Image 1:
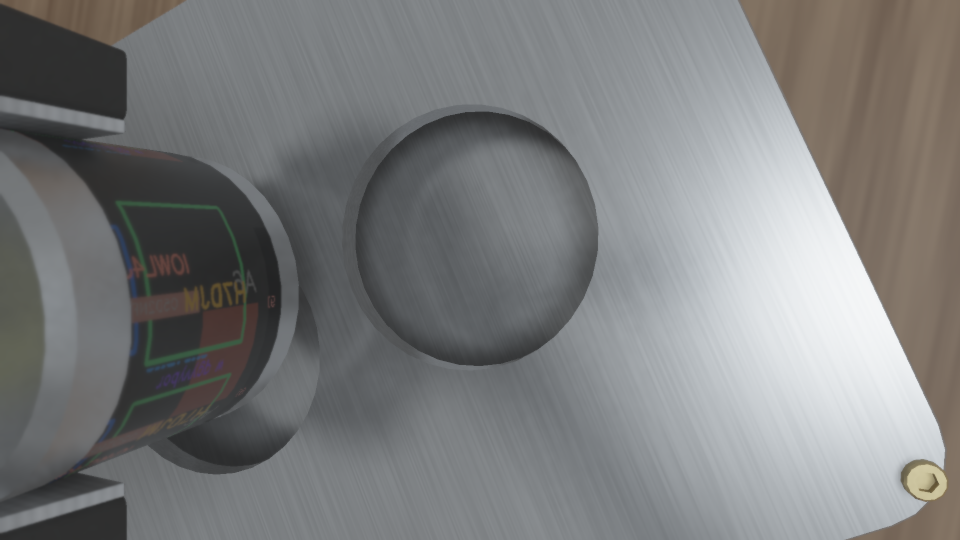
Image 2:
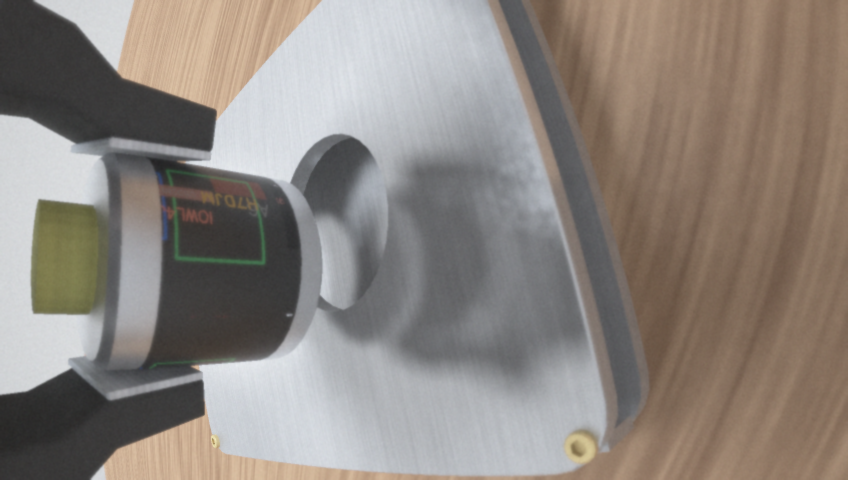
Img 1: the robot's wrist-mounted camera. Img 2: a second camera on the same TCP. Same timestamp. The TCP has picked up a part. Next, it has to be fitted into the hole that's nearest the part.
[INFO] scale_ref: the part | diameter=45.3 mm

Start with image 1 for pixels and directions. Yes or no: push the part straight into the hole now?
No. Swing the part's rear end 3° up in the image and 3° towards the camera, pivoting on its leading end. Move the part 12 mm down in the image and 6 mm away from the camera. Then guide it straight in.
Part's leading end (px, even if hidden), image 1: (189, 288)
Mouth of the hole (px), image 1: (209, 353)
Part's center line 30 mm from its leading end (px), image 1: (38, 305)
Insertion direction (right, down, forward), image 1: [0.25, 0.00, 0.97]
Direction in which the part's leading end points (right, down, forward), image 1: [0.29, -0.05, 0.96]
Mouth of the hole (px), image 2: (327, 222)
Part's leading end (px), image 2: (273, 269)
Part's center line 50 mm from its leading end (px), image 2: (76, 259)
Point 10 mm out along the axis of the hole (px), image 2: (295, 220)
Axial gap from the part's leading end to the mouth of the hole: 13 mm
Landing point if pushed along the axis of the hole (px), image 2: (313, 268)
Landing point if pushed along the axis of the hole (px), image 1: (232, 286)
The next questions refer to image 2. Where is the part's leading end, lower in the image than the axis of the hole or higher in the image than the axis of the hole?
Lower
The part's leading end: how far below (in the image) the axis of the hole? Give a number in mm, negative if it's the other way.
12
